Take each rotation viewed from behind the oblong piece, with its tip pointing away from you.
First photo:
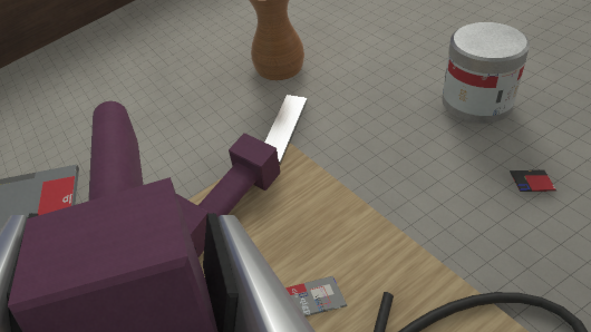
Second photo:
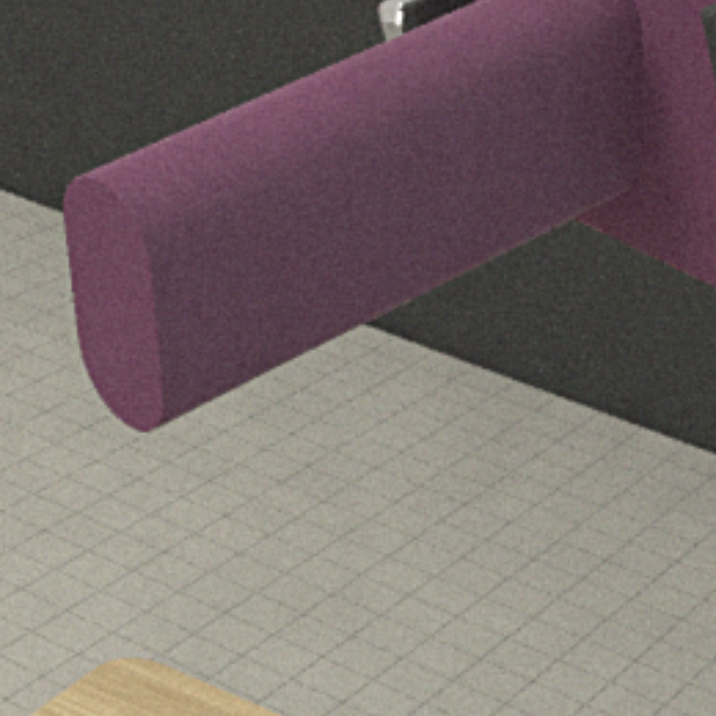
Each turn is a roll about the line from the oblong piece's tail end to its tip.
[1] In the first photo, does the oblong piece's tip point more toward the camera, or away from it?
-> away
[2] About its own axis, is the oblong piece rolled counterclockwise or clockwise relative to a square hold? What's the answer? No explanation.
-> counterclockwise
